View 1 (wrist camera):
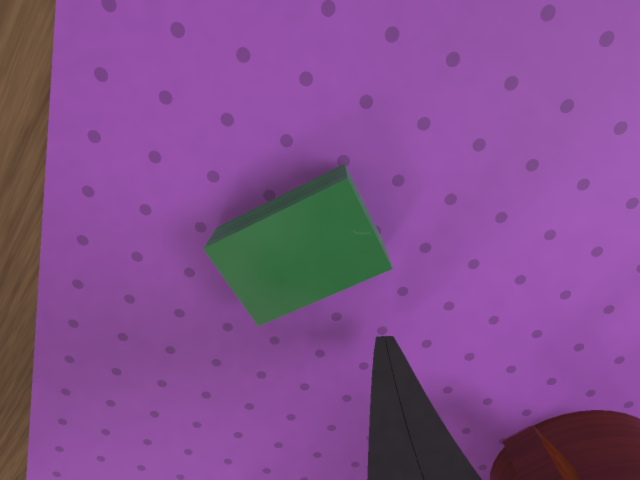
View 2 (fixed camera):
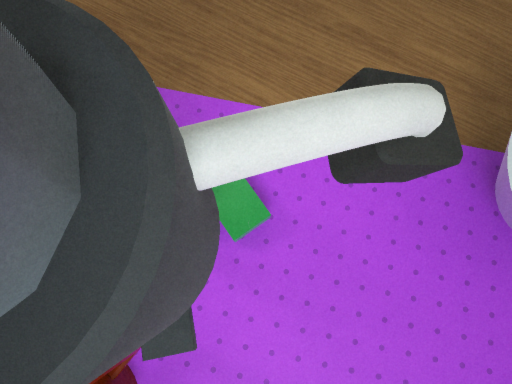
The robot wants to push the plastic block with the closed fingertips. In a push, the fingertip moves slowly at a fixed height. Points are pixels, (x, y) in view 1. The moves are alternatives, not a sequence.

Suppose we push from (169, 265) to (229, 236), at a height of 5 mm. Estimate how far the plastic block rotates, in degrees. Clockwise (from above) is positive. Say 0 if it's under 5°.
12

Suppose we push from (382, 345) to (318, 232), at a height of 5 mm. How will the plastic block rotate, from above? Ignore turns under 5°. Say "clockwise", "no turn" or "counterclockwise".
counterclockwise

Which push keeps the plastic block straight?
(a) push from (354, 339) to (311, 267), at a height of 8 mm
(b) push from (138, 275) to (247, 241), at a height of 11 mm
(a)
